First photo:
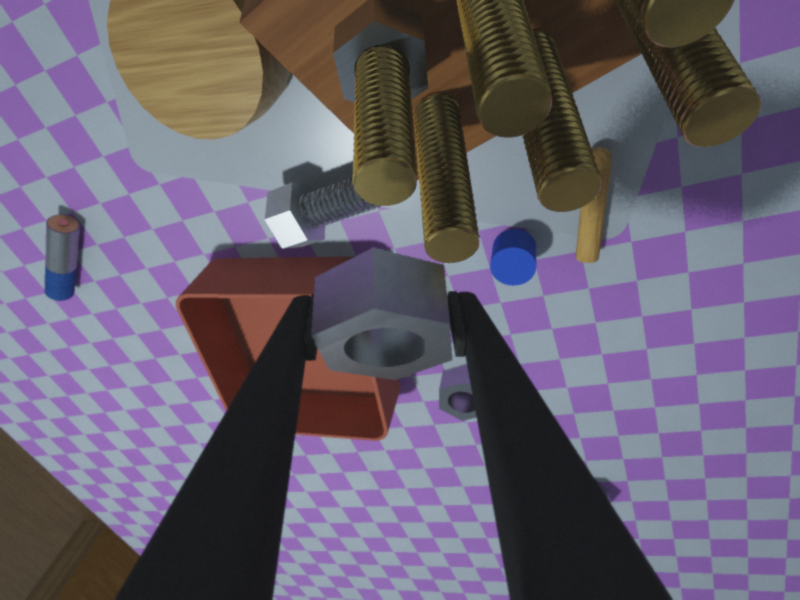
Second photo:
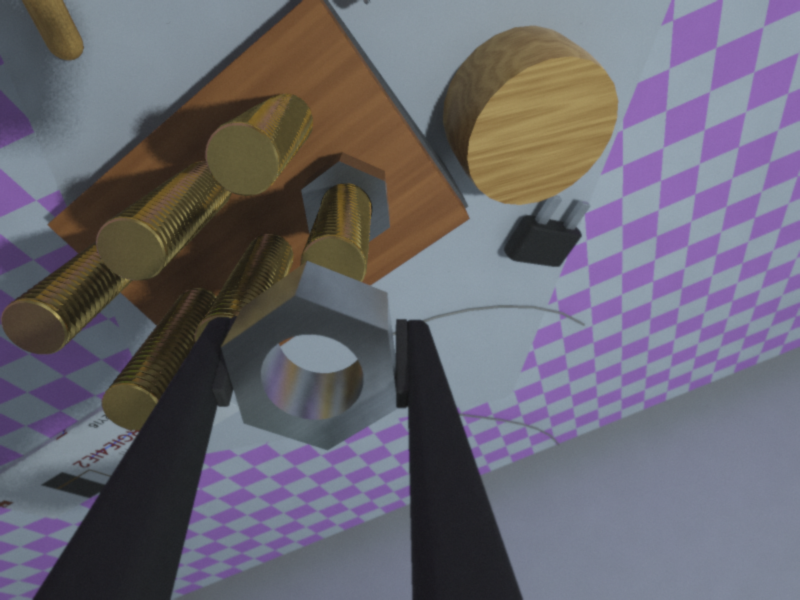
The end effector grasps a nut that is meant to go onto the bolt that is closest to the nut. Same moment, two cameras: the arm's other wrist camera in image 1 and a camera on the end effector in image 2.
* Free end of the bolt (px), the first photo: [385, 184]
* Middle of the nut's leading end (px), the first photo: [384, 290]
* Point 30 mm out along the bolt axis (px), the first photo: [387, 264]
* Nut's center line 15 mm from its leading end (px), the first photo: [385, 341]
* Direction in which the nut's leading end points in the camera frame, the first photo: [-0.03, -0.84, 0.54]
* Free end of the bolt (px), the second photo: [333, 267]
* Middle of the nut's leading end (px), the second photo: [321, 335]
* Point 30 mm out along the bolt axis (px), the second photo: [321, 317]
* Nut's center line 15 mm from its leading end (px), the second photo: [313, 373]
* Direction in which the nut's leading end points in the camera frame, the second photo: [-0.02, -0.44, 0.90]
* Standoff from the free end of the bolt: 39 mm
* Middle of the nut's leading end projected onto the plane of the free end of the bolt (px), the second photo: [336, 267]
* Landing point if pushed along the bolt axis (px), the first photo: [382, 184]
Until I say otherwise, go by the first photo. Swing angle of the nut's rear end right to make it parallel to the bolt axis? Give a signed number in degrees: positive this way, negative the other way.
0
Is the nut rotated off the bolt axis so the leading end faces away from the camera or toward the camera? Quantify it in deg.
0°
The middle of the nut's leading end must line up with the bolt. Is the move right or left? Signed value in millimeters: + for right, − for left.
1
